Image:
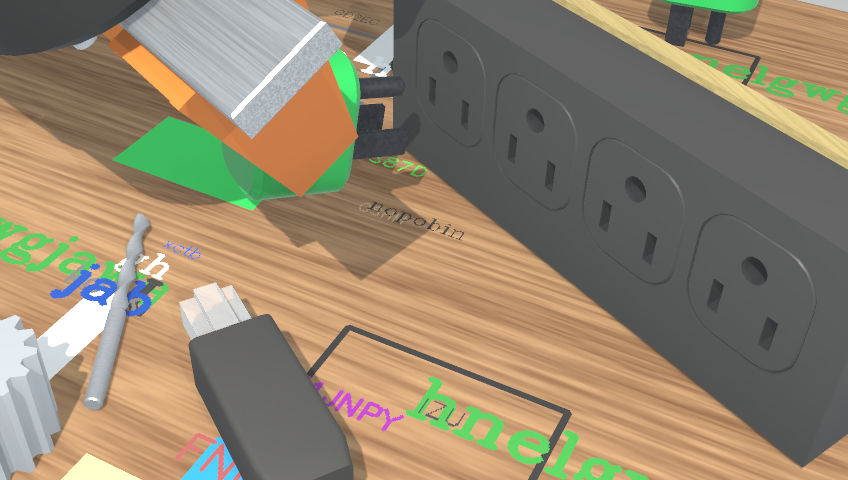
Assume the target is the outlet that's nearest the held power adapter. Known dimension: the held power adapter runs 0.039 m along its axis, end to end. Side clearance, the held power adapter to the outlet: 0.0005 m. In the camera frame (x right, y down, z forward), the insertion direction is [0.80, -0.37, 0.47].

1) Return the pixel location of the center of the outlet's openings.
[449, 84]
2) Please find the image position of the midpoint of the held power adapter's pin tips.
[397, 108]
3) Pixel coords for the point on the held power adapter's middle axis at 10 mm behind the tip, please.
[358, 111]
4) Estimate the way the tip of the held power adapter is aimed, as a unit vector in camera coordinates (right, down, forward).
[0.88, -0.13, 0.45]
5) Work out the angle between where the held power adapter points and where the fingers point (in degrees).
49°
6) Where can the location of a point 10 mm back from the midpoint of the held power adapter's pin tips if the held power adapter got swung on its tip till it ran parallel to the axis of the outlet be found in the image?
[362, 122]
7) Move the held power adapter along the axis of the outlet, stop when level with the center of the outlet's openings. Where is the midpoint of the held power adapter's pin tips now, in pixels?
[444, 91]
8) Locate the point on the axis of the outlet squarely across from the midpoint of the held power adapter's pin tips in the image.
[402, 102]
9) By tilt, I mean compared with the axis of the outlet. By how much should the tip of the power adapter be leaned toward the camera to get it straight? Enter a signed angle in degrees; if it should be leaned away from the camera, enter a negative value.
-2°
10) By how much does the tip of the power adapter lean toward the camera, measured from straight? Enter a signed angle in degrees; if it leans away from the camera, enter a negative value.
2°
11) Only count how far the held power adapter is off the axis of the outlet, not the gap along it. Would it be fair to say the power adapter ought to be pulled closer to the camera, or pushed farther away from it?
pulled
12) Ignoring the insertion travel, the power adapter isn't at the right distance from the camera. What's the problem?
It's too far from the camera.
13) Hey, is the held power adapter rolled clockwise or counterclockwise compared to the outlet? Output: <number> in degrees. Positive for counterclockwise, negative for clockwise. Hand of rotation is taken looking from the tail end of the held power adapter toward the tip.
3
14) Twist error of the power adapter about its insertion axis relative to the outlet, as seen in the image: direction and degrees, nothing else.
counterclockwise 3°
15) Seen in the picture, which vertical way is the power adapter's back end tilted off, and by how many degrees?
Up, 15°
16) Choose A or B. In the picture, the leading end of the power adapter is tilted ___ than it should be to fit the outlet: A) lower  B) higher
A
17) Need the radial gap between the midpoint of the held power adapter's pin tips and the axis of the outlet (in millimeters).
3.4 mm
